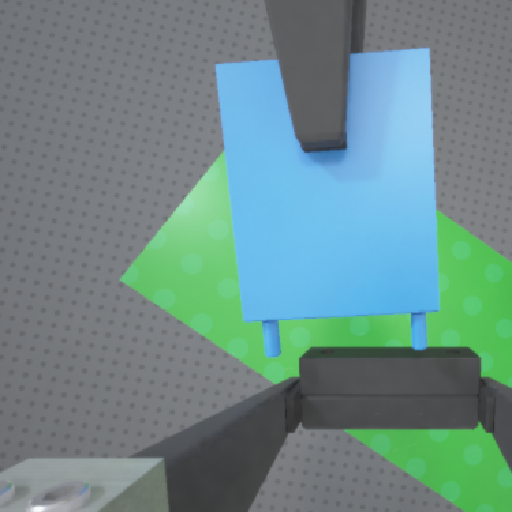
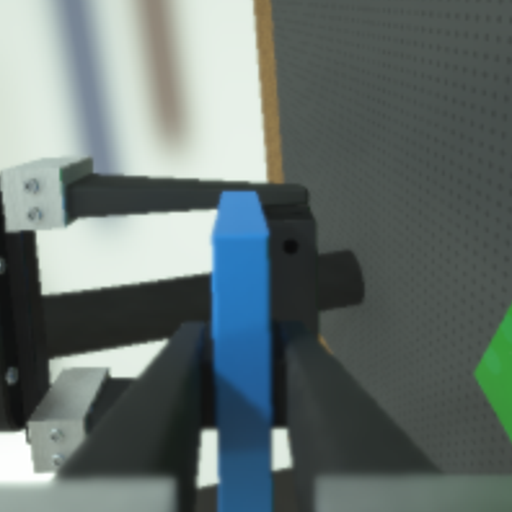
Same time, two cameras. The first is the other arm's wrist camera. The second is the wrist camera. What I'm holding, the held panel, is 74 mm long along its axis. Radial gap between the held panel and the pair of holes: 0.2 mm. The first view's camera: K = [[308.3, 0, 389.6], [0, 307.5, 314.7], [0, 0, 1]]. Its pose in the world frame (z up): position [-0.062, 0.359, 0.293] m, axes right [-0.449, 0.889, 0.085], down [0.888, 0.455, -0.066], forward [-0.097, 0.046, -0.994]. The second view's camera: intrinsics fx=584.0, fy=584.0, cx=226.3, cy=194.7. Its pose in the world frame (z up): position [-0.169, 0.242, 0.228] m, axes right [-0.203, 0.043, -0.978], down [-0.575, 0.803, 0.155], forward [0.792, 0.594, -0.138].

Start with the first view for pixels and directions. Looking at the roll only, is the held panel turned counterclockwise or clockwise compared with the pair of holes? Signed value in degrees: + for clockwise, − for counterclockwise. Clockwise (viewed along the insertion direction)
+1

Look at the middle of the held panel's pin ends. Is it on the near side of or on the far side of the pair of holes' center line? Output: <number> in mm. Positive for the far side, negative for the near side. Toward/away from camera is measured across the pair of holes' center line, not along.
-13.2

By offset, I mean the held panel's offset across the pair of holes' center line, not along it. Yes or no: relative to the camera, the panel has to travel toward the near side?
No

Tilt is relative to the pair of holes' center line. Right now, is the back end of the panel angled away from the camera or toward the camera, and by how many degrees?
Away from the camera, 2 degrees

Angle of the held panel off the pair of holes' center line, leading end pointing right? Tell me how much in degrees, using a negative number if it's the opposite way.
+3

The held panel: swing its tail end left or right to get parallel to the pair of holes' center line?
Right

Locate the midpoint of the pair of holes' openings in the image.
x=390, y=351

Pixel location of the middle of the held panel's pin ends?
x=346, y=352

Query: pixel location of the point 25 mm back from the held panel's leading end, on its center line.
x=339, y=262

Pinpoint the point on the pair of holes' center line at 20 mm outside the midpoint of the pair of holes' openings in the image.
x=390, y=290

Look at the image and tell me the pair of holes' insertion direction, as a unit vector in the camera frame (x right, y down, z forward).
[0.00, 0.99, 0.14]

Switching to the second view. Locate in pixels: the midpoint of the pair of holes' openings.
x=292, y=317

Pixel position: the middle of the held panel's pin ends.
x=241, y=281

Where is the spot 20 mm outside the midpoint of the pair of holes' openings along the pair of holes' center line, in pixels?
x=298, y=346

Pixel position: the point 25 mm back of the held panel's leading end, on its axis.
x=241, y=308

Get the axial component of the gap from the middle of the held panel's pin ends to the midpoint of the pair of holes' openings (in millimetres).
3.5

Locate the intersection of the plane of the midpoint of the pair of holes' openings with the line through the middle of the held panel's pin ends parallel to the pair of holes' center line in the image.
x=241, y=277

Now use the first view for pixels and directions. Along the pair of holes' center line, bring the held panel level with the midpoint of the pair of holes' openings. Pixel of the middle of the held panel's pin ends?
x=346, y=364

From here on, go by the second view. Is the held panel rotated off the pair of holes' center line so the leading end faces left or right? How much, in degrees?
2° left

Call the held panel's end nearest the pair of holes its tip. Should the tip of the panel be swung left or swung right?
It should be swung right.

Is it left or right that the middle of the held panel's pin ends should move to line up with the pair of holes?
Right

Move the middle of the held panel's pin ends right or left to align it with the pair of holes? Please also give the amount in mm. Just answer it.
13.6 mm right
